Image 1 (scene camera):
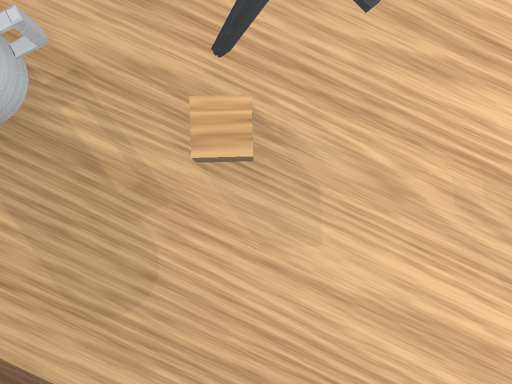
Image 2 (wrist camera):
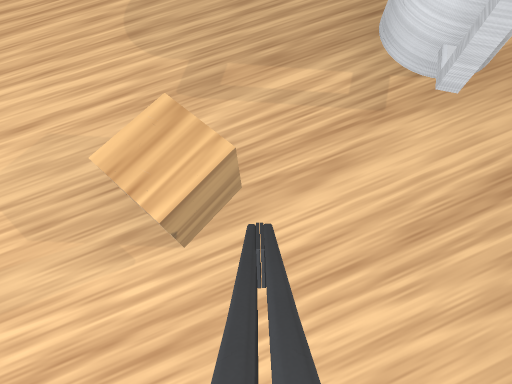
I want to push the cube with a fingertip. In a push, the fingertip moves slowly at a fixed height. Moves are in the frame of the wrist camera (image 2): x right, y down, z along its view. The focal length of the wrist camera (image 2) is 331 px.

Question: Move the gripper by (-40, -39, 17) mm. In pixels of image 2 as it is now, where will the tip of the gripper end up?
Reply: (170, 147)

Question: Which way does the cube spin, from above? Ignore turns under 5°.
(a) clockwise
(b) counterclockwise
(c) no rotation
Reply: b
